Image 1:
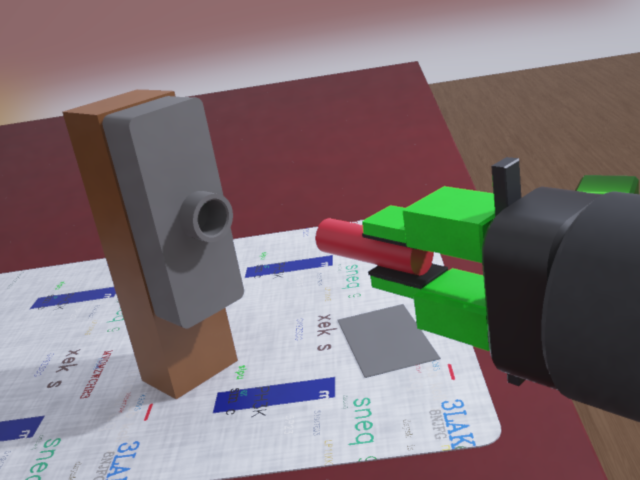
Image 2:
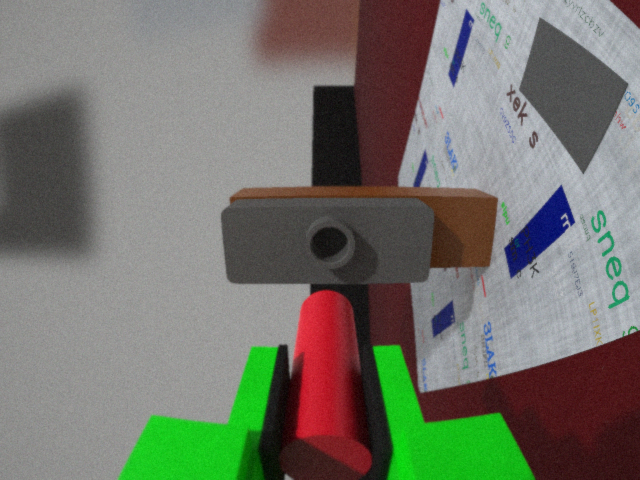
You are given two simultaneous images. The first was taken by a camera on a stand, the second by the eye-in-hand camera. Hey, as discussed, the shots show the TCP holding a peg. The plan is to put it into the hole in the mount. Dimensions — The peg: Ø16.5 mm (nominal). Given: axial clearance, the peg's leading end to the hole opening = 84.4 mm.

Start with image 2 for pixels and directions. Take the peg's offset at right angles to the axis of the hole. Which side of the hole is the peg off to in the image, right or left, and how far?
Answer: Left, 2 mm
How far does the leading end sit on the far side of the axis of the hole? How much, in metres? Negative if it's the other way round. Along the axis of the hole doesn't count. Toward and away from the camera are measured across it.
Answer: -0.005
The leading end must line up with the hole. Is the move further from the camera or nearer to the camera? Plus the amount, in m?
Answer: 0.005 m further
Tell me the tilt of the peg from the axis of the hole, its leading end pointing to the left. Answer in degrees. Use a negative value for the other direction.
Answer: 0
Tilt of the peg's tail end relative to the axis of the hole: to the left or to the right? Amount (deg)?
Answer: 0 degrees
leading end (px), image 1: (327, 235)
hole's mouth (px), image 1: (213, 218)
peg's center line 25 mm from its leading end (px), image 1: (366, 244)
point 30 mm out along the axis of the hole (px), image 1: (248, 226)
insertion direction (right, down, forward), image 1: [-0.70, -0.16, 0.69]
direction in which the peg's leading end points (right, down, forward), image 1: [-0.71, -0.15, 0.69]
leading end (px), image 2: (326, 314)
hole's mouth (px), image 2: (330, 245)
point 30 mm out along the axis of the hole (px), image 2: (330, 265)
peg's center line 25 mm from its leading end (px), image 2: (326, 362)
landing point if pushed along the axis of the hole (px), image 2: (326, 237)
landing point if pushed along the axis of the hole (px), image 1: (219, 211)
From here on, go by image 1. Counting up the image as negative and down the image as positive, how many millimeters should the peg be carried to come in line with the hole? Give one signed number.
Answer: +4 mm
